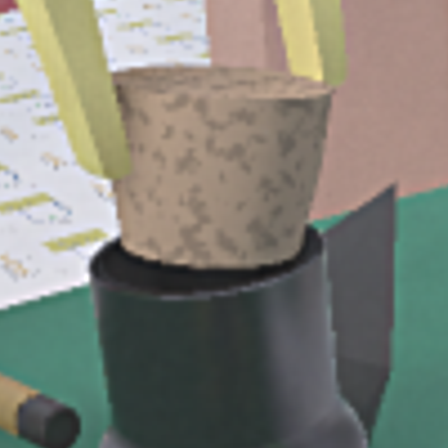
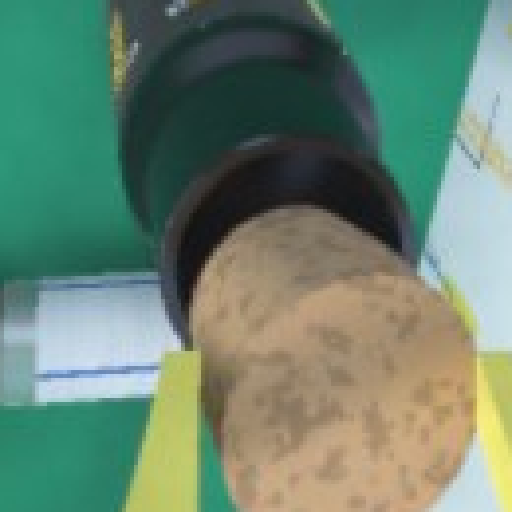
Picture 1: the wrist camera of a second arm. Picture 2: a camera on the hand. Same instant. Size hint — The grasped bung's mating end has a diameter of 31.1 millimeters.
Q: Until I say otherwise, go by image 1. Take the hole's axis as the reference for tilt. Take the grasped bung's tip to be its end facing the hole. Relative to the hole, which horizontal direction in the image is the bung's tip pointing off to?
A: Left
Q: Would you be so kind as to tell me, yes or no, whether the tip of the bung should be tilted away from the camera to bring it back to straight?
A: Yes
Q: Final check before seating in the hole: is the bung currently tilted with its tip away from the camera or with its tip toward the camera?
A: It is tilted with its tip 5° toward the camera.
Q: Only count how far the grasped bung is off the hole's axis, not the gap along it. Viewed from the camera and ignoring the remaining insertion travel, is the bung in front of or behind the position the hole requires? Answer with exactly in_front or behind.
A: in_front
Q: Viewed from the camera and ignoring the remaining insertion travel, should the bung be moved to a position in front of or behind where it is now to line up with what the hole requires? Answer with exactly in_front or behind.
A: behind
